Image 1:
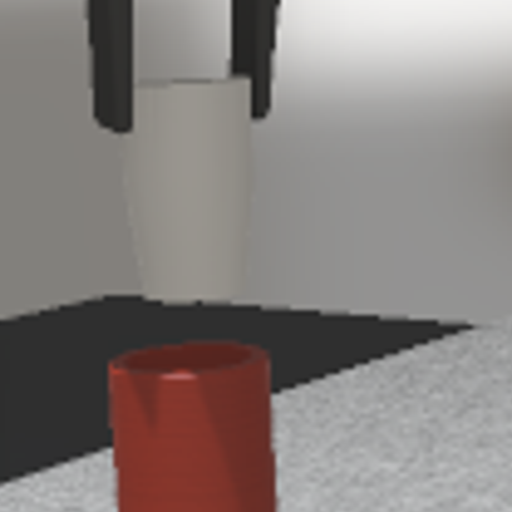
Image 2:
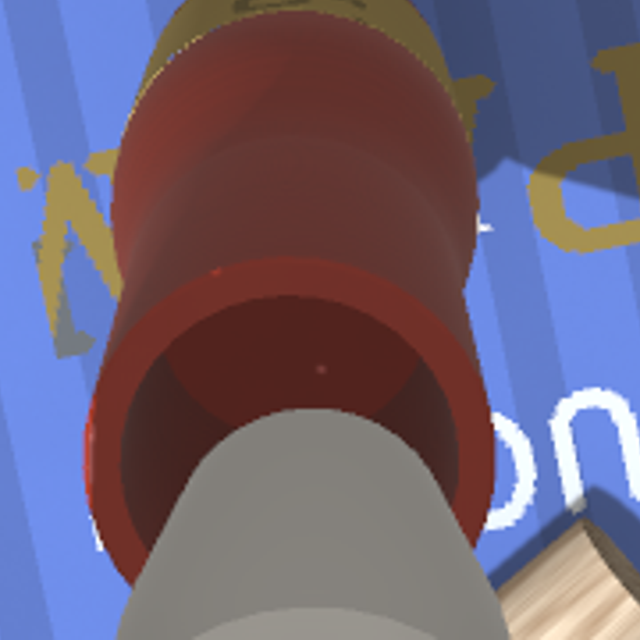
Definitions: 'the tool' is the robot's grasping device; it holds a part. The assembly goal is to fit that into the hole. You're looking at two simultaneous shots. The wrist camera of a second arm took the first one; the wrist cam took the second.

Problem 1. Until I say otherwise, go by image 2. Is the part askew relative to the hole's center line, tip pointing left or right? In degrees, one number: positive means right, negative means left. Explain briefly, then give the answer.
Tip at (312, 544)
10 mm back along its center line: (312, 611)
If it were straight, that would be at (312, 611)
The difference has a component of 0.0 px left
At about 17.01 px/mm, that's 0.0 / 17.01 = 0.0 mm
Its back end leans asin(0.0 / 10) = 0° that way
=> 0

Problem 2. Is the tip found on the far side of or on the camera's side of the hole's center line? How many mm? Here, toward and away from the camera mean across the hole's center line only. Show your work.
Image 2: tip at (312, 544), hole at (289, 461)
Image 1: tip at (195, 293), hole at (188, 357)
Let g be the gap along the axis, d the offset away from image 2's camera, and s the offset to the right in image 2
s ≈ 1.5 mm
In image 2 it looks 5.0 mm out along the axis: 0.34 g + 0.94 d - 0.01 s = 5.0
In image 1 it looks 11.1 mm out along the axis: 0.98 g - 0.18 d + 0.09 s = 11.1
Solving: g = 11.4 mm, d = 1.2 mm
=> Far side, 1.2 mm
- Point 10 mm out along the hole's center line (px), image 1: (185, 301)
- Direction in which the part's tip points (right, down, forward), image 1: [0.05, 0.99, 0.09]
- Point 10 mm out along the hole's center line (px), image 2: (288, 517)
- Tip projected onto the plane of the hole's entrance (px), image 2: (312, 479)
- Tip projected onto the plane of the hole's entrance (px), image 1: (199, 357)

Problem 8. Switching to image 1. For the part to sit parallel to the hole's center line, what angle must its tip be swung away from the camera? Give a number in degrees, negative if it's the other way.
0
